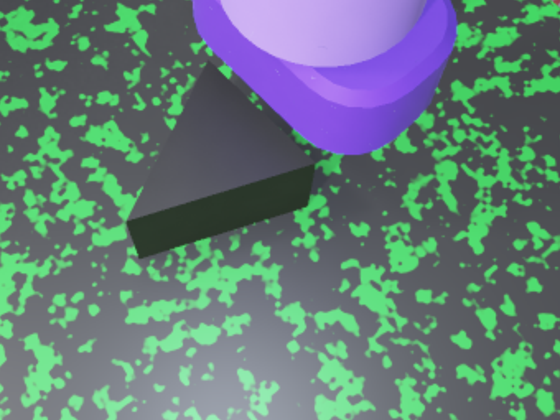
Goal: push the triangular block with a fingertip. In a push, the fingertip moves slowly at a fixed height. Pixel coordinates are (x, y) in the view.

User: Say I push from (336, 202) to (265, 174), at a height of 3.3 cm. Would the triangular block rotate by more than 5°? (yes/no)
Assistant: yes
